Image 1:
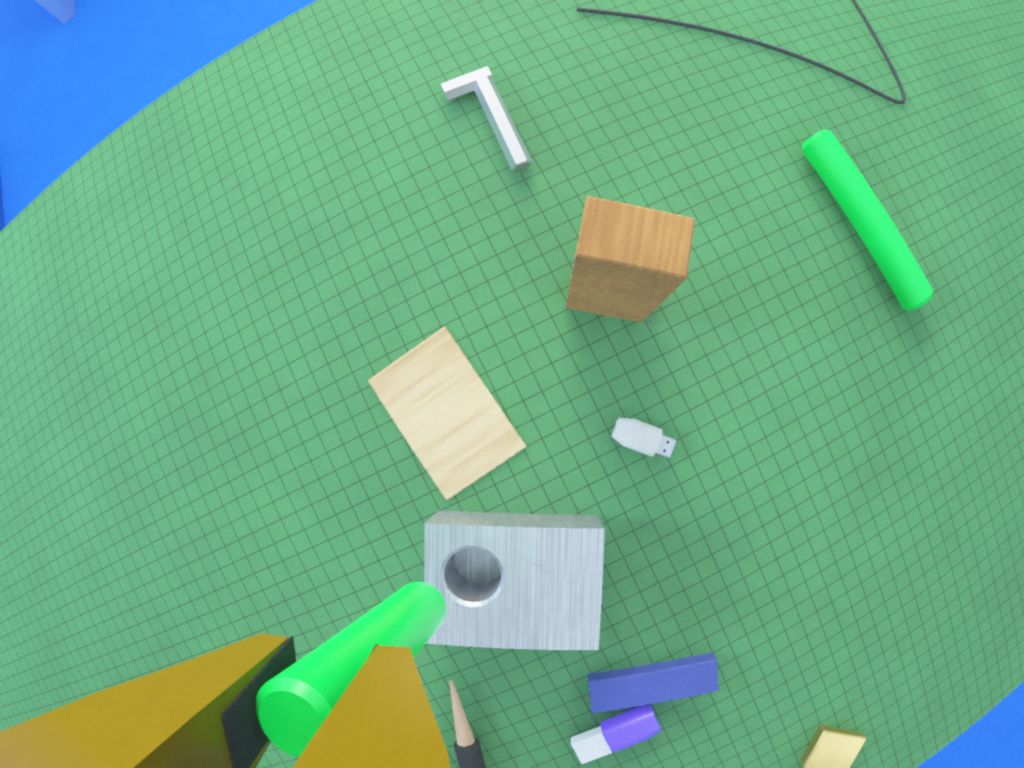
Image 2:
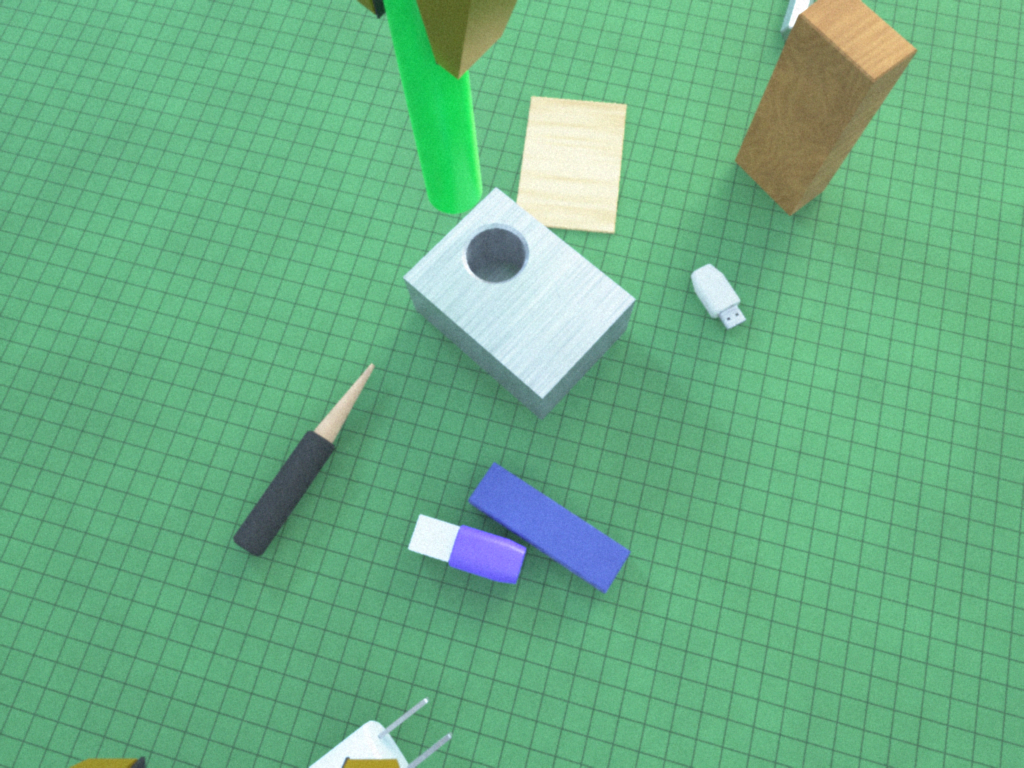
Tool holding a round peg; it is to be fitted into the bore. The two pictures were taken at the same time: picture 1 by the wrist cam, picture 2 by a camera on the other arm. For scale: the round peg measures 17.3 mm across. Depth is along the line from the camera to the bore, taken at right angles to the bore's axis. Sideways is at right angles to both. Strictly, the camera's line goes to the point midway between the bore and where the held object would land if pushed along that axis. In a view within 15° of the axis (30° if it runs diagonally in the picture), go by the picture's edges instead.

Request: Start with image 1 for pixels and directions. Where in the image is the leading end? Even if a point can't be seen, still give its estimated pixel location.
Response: (421, 606)

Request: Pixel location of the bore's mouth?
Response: (472, 576)

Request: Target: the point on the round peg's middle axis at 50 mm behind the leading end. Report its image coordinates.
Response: (367, 656)

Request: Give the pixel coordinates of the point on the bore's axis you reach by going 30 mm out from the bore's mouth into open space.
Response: (460, 601)

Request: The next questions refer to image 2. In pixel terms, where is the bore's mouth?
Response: (495, 253)

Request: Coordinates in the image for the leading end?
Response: (455, 194)

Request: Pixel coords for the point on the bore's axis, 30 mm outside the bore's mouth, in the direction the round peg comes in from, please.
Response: (490, 209)

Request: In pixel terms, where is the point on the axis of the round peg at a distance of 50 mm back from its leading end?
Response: (435, 76)

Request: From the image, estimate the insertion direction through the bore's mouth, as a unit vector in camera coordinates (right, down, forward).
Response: [0.03, 0.29, 0.96]

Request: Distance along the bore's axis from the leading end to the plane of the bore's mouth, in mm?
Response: 28 mm

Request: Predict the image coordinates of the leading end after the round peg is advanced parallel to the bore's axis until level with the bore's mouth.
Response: (463, 237)

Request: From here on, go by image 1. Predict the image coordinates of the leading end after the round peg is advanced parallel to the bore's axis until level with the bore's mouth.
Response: (437, 582)

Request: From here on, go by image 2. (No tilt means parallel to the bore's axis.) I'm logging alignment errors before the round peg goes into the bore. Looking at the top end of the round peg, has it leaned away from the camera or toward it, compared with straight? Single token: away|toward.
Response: away

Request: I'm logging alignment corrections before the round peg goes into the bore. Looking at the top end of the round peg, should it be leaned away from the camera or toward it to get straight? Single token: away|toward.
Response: toward

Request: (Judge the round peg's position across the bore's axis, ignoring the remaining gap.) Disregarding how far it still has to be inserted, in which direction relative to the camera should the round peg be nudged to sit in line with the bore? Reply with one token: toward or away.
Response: toward

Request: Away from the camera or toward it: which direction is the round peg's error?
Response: Away from the camera.

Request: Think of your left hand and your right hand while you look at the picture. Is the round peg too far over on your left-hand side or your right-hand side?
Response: It's too far over on the left-hand side.

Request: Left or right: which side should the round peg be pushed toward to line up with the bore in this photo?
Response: right
